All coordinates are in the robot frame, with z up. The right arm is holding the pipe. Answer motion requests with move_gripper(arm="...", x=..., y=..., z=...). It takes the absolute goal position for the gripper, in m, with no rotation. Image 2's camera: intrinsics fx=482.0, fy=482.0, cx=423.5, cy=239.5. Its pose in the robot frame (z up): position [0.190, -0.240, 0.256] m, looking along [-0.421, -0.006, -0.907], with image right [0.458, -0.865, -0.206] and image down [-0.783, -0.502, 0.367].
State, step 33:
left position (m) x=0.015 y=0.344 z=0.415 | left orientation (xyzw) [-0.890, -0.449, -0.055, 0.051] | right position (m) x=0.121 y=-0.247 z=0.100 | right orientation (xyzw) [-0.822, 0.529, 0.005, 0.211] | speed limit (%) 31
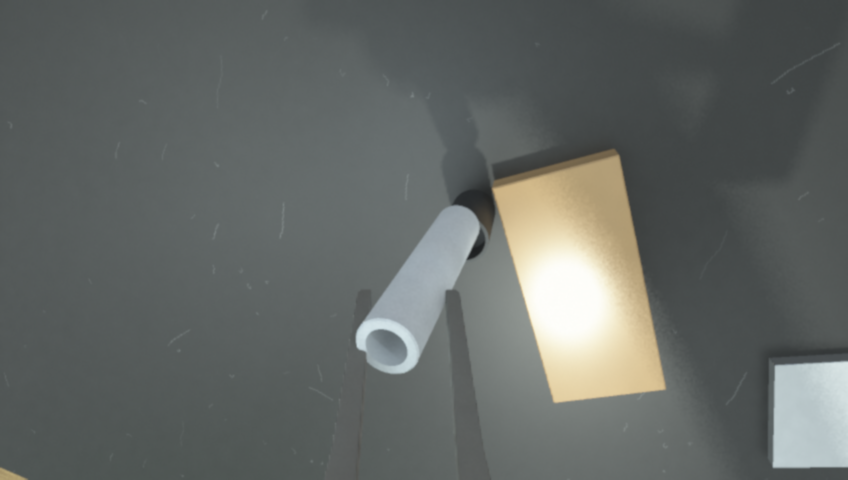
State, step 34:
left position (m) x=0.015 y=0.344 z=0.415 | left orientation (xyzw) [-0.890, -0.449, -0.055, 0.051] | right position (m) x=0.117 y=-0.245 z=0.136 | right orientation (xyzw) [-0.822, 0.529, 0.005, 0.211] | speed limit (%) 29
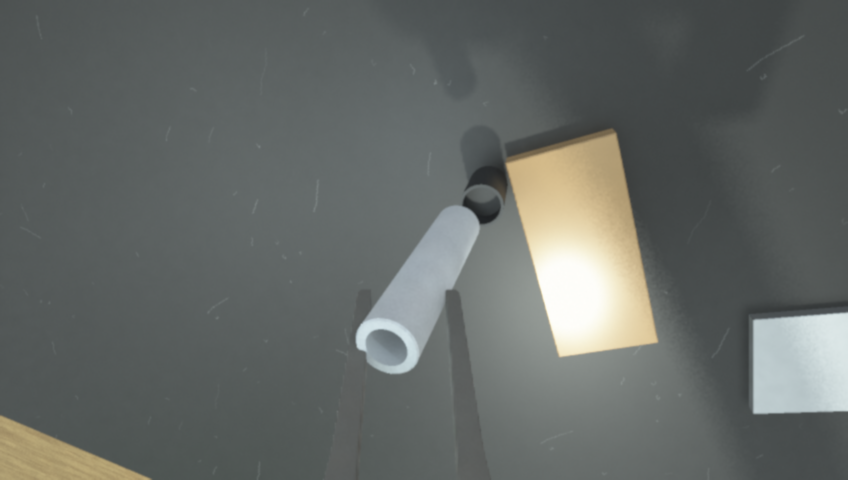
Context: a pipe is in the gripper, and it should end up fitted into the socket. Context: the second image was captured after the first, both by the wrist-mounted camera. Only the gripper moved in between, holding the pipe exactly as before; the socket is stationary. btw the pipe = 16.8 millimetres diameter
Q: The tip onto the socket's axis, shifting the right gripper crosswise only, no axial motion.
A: move_gripper(arm="right", x=0.114, y=-0.252, z=0.136)
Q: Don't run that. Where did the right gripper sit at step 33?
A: x=0.121 y=-0.247 z=0.100
